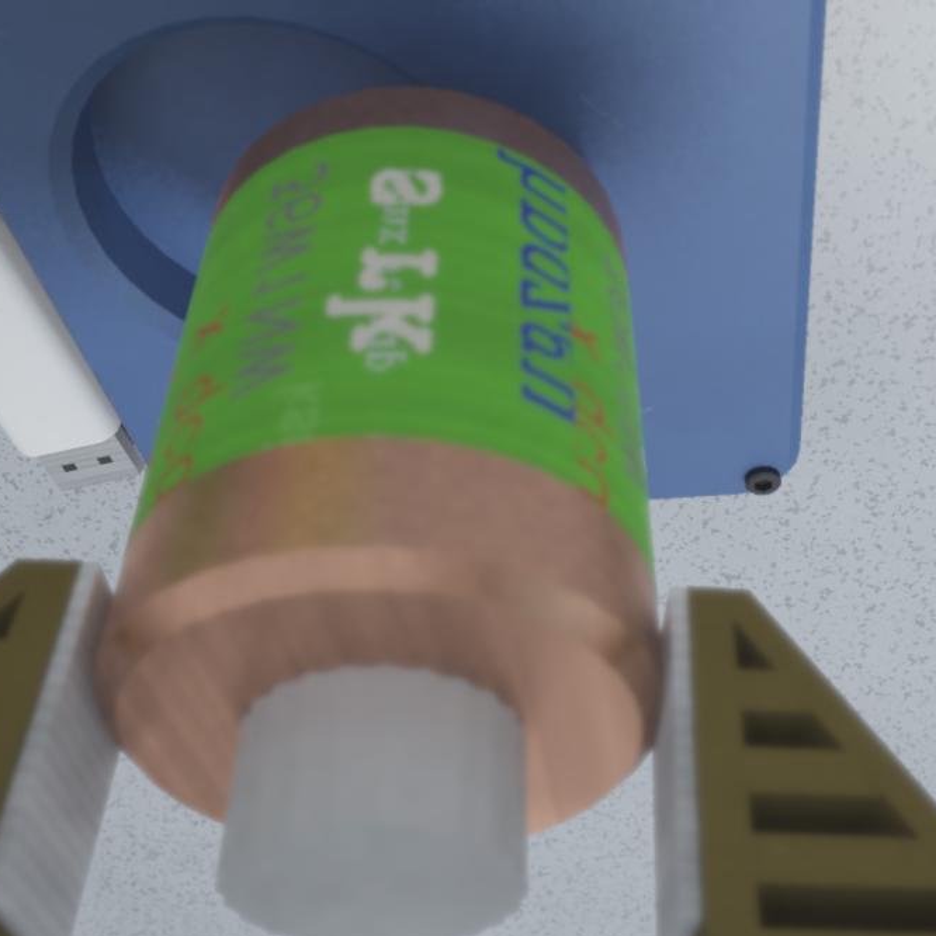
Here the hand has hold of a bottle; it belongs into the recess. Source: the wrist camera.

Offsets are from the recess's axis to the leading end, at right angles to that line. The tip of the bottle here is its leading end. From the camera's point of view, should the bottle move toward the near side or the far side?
Toward the far side.
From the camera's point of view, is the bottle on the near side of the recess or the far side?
The near side.
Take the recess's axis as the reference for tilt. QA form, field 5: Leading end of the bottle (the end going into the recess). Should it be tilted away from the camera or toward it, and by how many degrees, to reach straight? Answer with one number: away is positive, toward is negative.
-3°
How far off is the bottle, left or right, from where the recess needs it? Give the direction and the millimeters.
16 mm right
